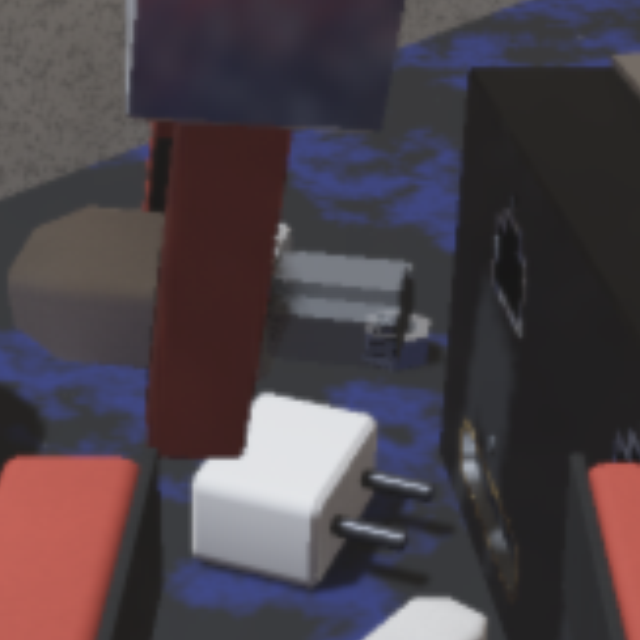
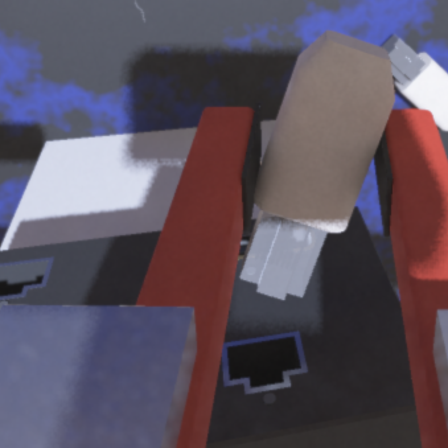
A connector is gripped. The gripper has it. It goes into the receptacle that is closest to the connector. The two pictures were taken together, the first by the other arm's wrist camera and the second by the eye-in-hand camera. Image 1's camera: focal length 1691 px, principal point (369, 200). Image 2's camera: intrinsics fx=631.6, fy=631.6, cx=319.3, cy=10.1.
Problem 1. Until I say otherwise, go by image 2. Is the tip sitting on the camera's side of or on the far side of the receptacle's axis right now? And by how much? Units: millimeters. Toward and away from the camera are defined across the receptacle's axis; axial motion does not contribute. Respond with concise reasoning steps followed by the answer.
Image 2: tip at (271, 277), receptacle at (263, 357)
Image 1: tip at (404, 315), receptacle at (509, 273)
Let g be the gap along the axis, d the offset away from image 2's camera, and s the offset to the right in image 2
s ≈ 2.0 mm
In image 2 it looks 12.5 mm out along the axis: 0.7 g + 0.71 d - 0.01 s = 12.5
In image 1 it looks 12.0 mm out along the axis: 0.97 g + 0.13 d + 0.2 s = 12.0
Solving: g = 11.1 mm, d = 6.7 mm
Answer: 6.7 mm to the far side
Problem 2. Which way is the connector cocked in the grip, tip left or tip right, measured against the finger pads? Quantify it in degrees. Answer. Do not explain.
18 deg left
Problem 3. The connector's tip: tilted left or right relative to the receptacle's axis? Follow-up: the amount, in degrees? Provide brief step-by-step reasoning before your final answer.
Tip at (271, 277)
30 mm back along its center line: (326, 128)
If it were straight, that would be at (267, 127)
The difference has a component of 60.1 px right
At about 5.9 px/mm, that's 60.1 / 5.9 = 10.2 mm
Its tail end leans asin(10.2 / 30) = 20° that way, so its tip points left
Answer: 20 deg left
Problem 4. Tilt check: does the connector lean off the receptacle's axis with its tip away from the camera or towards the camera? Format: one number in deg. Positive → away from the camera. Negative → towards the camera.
-4
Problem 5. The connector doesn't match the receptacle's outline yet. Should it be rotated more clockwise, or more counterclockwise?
It should be rotated more counterclockwise.
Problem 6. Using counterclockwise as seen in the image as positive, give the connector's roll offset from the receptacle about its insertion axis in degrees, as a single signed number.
-12
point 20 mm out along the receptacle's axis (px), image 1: (333, 277)
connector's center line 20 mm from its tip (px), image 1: (236, 298)
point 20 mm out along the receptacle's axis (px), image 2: (259, 261)
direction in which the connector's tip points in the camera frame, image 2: [-0.33, 0.93, 0.17]
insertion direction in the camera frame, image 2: [0.00, 0.96, 0.29]
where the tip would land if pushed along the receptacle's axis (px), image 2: (273, 327)
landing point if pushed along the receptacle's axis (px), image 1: (499, 313)
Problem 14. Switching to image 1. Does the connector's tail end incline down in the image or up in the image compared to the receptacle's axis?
up
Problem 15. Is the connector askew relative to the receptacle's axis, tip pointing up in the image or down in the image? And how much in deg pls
7 deg down
